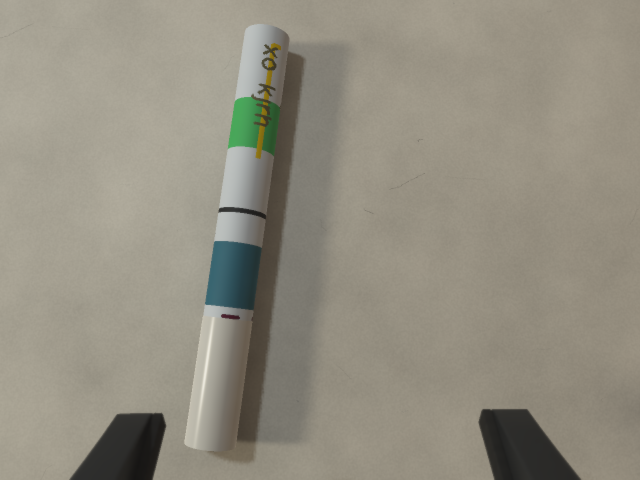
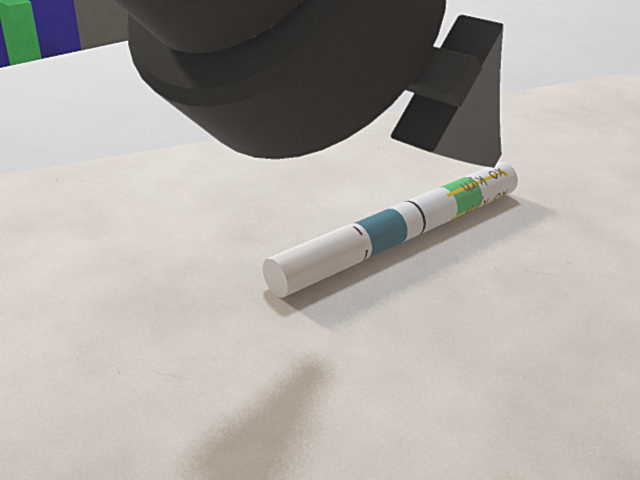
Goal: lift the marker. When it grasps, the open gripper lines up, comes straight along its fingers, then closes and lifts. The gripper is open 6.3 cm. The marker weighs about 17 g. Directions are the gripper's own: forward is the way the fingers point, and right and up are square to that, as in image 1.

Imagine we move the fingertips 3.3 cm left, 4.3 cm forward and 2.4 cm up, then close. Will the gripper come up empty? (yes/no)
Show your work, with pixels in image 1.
Open fingertips: [48, 201] and [313, 198]
Their height above the table: 6.3 cm
Way in: clear.
Between the pads: nothing. They close 6.4 cm to the side of it.
Answer: yes

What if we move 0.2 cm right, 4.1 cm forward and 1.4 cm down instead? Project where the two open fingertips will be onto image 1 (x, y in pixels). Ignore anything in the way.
[215, 320] and [444, 317]

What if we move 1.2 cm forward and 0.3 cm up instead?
[174, 361] and [468, 358]

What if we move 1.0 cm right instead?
[216, 417] and [530, 414]

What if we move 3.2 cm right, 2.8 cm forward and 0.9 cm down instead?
[324, 344] and [575, 341]

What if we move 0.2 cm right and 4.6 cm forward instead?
[210, 273] and [445, 271]
